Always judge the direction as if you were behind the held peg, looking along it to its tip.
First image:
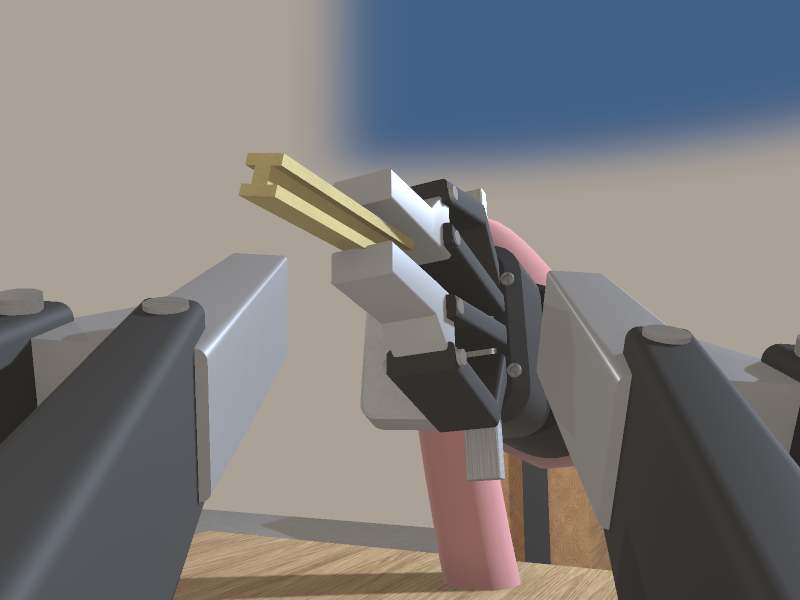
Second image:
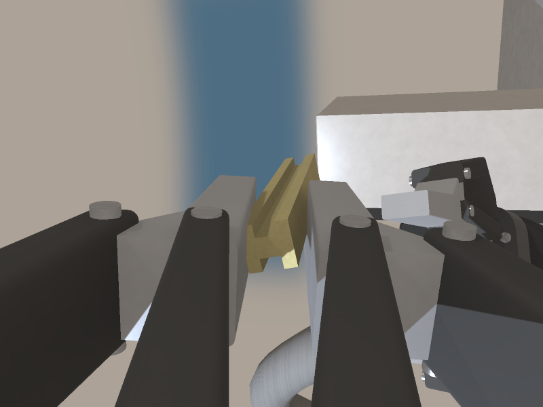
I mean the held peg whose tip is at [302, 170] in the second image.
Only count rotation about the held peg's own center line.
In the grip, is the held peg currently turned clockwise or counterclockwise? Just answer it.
Counterclockwise
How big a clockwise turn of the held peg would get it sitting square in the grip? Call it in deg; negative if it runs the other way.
+15.4
